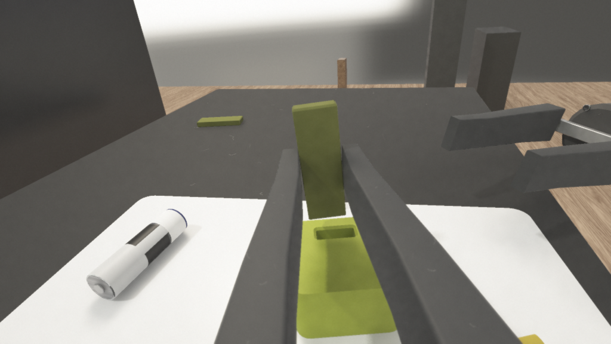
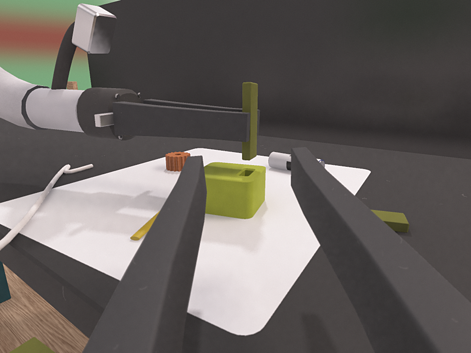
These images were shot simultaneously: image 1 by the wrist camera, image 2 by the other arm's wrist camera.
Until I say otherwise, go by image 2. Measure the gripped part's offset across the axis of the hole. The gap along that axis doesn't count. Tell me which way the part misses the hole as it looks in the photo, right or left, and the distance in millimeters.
Right, 2.8 millimeters
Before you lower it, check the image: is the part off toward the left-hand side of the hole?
No
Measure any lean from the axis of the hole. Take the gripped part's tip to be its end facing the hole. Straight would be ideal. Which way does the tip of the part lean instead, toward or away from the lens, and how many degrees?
Toward the lens, 3°
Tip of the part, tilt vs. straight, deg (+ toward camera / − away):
3°
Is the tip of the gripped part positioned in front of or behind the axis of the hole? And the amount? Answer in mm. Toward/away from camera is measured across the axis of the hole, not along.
3.7 mm behind
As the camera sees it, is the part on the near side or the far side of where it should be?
the far side
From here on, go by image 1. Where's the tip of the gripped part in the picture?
x=327, y=214
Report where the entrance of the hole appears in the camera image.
x=335, y=231
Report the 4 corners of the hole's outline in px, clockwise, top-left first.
x=315, y=228, x=353, y=225, x=355, y=235, x=316, y=238
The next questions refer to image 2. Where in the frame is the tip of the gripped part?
x=249, y=158
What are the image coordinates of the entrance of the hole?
x=246, y=172
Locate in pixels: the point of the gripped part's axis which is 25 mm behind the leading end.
x=249, y=130
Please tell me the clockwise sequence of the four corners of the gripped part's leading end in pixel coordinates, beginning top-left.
x=242, y=160, x=249, y=156, x=255, y=156, x=249, y=160
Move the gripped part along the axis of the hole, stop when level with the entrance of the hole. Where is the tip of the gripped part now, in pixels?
x=249, y=170
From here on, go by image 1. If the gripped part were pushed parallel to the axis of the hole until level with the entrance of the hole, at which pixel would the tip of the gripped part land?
x=327, y=230
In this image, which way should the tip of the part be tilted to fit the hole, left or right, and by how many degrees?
Left, 3 degrees
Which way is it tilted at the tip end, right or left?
right
